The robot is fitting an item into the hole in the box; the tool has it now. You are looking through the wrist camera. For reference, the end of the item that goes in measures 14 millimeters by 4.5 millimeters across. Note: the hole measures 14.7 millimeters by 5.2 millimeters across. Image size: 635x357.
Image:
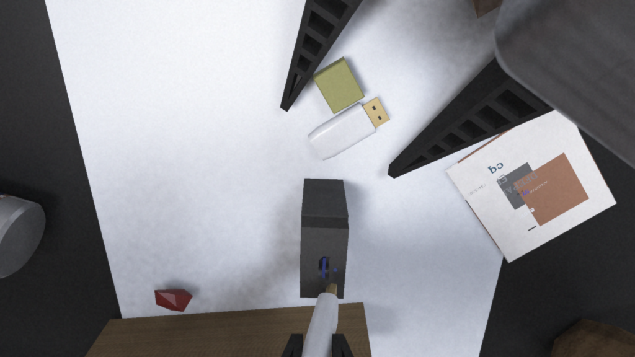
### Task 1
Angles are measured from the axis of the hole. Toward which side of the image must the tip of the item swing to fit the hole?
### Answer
Left
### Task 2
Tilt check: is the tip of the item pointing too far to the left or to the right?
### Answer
right
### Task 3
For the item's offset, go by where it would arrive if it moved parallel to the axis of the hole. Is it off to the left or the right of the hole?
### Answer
right
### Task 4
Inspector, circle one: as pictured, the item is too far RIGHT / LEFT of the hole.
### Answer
Right
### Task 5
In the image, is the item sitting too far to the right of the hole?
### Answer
Yes
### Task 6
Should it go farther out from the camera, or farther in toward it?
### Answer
Farther in toward the camera, 6.2 mm.
